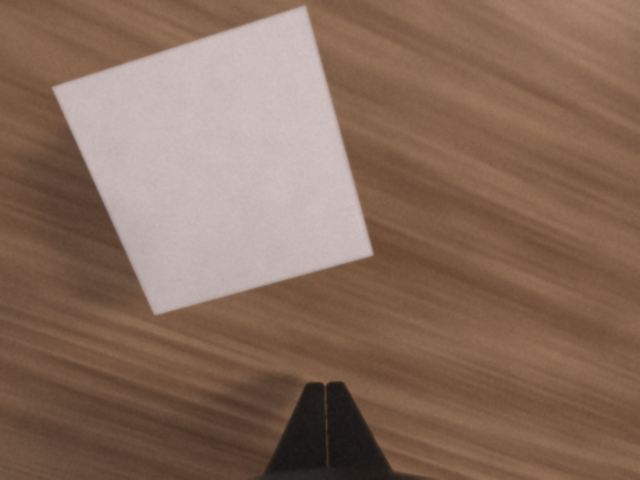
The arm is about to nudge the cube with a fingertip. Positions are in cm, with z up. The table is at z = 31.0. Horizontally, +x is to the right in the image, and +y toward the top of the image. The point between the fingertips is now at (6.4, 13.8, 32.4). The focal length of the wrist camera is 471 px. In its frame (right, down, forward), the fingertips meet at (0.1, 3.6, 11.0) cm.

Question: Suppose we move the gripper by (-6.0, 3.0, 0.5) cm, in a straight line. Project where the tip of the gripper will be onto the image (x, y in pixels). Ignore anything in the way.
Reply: (32, 284)

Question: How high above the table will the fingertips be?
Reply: 1.9 cm

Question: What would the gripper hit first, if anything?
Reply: Nothing

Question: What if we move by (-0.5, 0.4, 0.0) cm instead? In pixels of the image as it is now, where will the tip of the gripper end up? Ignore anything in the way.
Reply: (305, 378)

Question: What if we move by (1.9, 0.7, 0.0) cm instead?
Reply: (408, 366)

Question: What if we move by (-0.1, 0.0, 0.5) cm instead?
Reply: (319, 405)
